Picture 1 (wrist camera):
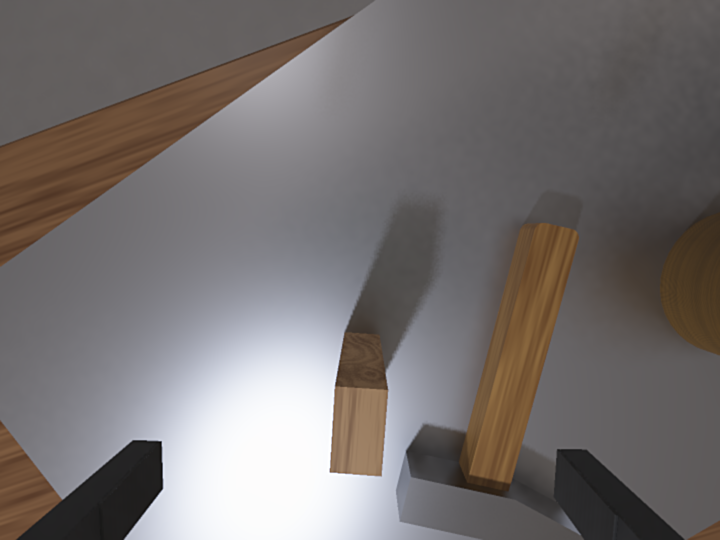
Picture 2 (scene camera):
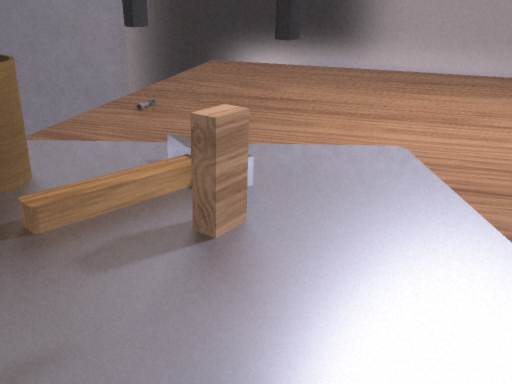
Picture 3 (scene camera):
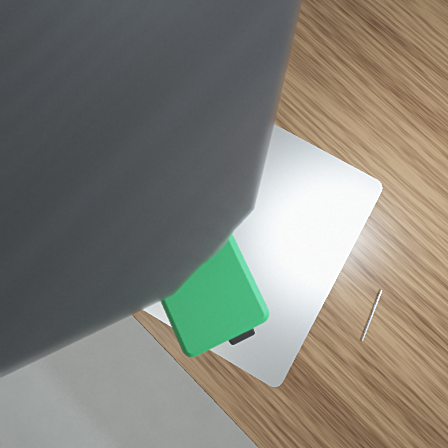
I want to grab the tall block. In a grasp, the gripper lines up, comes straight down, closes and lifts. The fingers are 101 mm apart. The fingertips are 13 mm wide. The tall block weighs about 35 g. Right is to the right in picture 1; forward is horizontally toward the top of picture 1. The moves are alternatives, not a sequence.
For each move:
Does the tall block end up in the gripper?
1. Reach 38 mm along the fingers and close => No
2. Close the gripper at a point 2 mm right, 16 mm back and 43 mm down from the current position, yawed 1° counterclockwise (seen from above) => No
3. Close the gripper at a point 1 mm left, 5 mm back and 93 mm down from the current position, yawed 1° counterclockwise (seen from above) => Yes
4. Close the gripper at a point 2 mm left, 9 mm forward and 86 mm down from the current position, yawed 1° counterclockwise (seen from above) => No
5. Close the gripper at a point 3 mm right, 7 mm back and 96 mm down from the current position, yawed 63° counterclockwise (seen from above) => Yes
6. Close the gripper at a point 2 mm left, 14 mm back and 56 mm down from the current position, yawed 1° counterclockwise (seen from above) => Yes
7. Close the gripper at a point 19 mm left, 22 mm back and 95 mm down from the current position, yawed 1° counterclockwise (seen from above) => Yes
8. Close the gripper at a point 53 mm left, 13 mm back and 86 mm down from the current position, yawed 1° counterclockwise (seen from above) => No
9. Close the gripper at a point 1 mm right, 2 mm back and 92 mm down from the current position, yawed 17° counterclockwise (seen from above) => Yes
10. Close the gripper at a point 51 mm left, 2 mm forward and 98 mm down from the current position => No
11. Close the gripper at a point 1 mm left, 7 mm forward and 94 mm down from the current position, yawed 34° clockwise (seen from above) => No
